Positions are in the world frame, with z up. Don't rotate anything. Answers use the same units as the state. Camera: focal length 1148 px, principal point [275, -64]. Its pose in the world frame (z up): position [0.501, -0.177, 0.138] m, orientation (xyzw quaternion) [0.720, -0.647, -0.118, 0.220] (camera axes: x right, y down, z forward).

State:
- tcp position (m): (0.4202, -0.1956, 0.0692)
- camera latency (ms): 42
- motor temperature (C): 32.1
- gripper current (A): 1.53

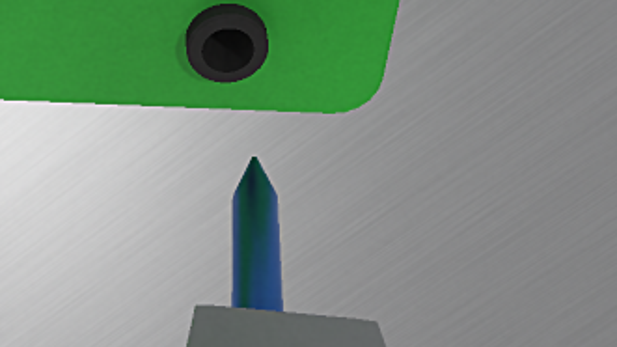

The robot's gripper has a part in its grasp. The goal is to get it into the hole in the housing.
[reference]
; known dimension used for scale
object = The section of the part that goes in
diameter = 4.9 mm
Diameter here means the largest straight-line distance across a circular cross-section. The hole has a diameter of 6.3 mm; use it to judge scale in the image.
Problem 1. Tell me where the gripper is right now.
(0.4202, -0.1956, 0.0692)
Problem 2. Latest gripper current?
1.53 A
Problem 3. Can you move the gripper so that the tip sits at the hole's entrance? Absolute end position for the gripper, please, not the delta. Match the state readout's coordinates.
(0.4275, -0.1926, 0.0582)
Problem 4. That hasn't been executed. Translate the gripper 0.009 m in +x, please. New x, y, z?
(0.4292, -0.1956, 0.0692)
